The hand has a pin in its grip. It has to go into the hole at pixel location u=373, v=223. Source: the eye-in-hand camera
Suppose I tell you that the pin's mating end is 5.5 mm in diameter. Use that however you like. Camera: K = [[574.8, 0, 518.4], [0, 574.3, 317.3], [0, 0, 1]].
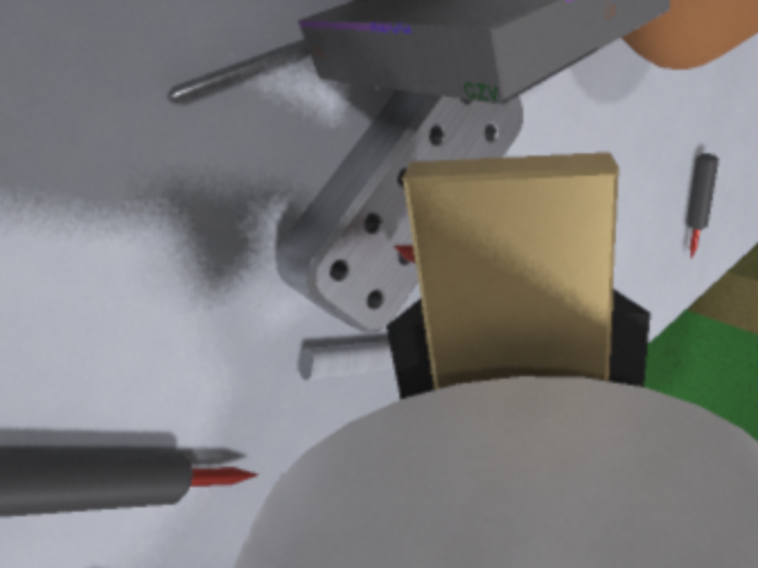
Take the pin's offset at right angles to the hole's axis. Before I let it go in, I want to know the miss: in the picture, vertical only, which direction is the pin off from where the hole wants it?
Down

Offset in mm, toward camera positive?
-8.2 mm

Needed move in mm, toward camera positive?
8.2 mm
